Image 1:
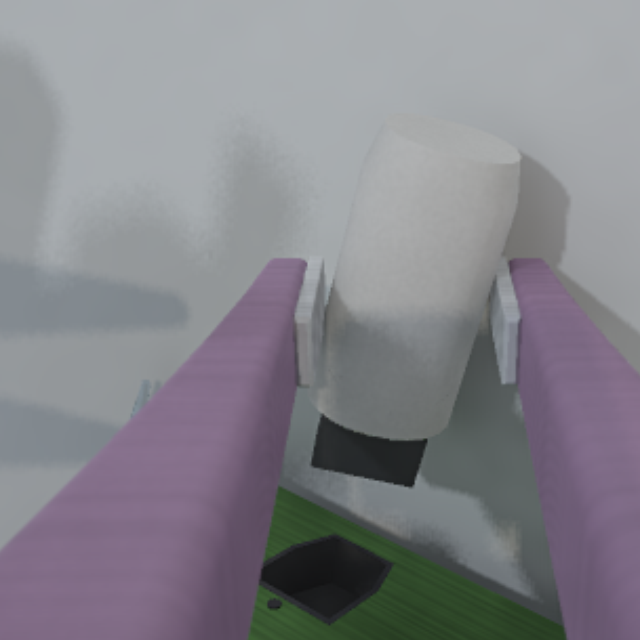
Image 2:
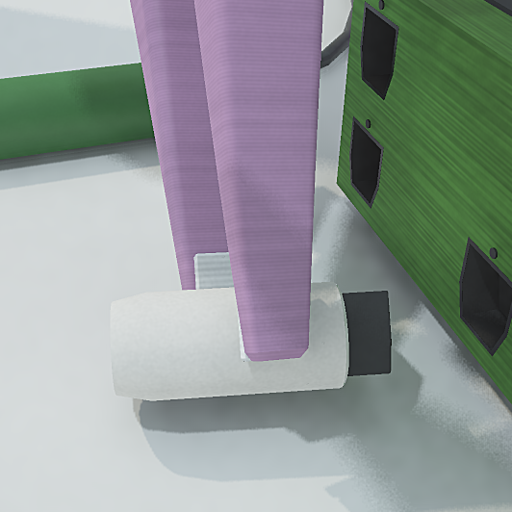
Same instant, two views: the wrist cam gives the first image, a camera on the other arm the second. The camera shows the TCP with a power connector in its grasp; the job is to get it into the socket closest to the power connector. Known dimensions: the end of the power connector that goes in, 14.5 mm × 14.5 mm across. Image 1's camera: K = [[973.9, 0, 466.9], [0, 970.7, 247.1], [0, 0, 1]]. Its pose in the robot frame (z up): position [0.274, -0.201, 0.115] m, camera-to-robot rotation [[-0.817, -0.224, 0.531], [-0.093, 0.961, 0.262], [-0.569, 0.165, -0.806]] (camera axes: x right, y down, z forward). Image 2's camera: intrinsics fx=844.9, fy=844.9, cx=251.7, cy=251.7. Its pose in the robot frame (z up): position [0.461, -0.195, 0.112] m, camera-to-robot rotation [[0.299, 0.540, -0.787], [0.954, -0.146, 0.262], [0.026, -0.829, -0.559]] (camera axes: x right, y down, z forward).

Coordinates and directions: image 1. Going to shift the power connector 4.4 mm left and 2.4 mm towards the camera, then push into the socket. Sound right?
Not yet. Tilt the power connector's rear end 10° left and 6° away from the camera, pivoting on its tip. Turn it 38° clockwise, as seen from its rear end. Then make that move, and slide it straight in.
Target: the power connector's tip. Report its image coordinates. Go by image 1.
(364, 449)
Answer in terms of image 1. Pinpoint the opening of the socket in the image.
(325, 572)
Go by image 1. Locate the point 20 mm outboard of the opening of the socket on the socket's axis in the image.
(333, 449)
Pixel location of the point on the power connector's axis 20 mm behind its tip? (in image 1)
(398, 328)
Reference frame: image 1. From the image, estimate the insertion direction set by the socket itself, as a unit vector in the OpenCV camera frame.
[-0.09, 0.96, 0.26]
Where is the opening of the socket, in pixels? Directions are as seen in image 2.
(483, 300)
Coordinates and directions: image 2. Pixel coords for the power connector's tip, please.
(381, 331)
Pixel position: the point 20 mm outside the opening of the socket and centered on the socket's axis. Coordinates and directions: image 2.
(384, 318)
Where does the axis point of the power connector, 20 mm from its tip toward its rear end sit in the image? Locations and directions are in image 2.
(272, 338)
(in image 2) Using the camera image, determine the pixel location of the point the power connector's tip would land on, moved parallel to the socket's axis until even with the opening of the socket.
(474, 314)
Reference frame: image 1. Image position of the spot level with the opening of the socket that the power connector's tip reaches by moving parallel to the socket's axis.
(356, 564)
